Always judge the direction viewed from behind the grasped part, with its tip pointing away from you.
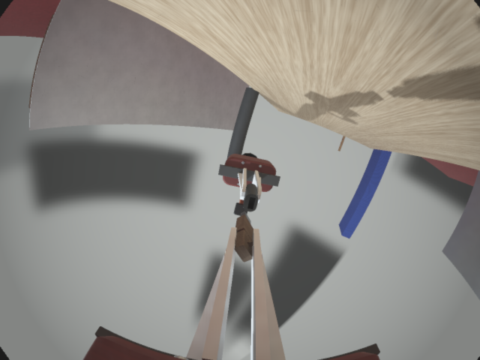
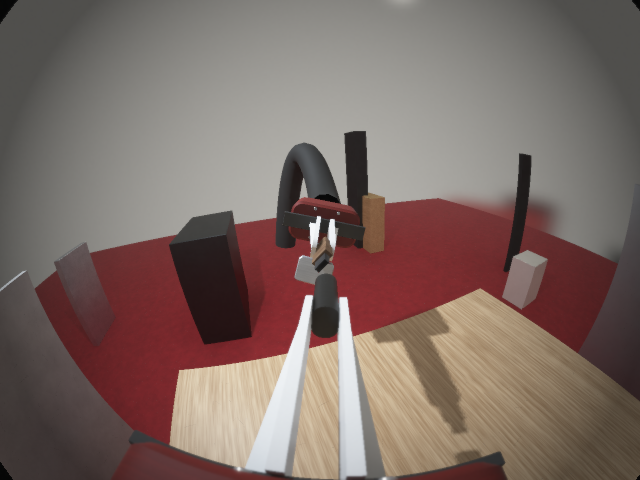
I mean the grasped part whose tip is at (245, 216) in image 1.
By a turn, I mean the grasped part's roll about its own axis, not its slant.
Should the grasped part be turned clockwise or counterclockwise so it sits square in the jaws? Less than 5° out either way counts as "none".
Clockwise
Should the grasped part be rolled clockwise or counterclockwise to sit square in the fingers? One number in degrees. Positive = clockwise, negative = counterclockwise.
31
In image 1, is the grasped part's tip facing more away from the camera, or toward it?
Away
